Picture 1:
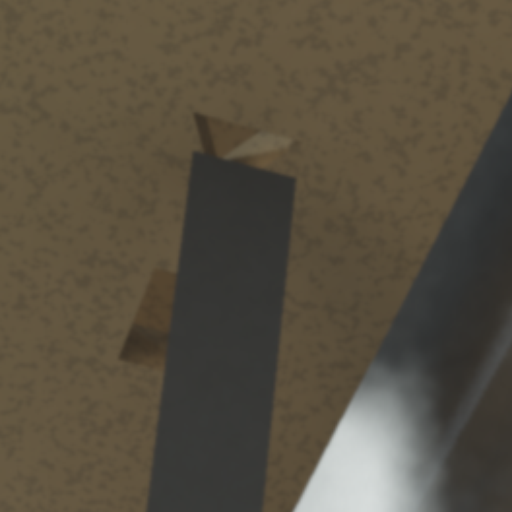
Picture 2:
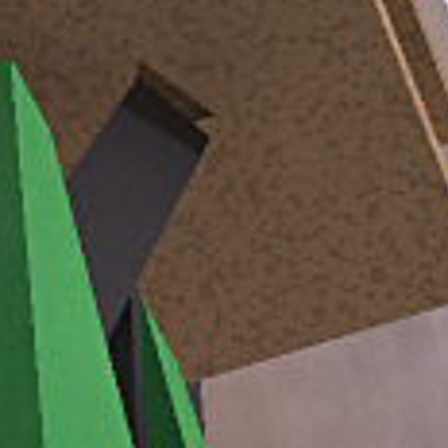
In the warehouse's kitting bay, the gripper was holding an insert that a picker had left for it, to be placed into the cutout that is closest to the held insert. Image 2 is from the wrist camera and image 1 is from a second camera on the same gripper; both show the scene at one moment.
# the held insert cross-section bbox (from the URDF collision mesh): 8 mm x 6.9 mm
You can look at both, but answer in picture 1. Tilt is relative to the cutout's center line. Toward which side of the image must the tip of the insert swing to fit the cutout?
Left
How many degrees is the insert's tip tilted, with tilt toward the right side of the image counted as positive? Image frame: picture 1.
4°
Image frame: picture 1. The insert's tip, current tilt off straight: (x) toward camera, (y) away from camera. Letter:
x
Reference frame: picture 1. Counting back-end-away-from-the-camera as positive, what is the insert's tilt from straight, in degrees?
15 degrees
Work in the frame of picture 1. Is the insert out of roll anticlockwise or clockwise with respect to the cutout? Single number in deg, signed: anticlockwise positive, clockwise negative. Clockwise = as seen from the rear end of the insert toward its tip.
0
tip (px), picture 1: (235, 181)
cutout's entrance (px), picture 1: (236, 151)
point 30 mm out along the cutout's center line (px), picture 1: (224, 435)
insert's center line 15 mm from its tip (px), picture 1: (215, 353)
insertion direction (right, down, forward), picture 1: [0.05, -0.71, 0.70]
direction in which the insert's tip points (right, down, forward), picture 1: [0.11, -0.86, 0.49]
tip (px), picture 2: (157, 126)
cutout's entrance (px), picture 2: (159, 106)
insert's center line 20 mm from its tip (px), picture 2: (118, 191)
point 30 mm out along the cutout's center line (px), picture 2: (143, 297)
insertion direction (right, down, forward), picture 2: [0.09, -0.41, 0.91]
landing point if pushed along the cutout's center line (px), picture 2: (159, 106)
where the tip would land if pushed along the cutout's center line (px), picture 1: (236, 151)
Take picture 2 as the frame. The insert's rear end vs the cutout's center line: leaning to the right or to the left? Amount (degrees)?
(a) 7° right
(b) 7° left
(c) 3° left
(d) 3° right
b
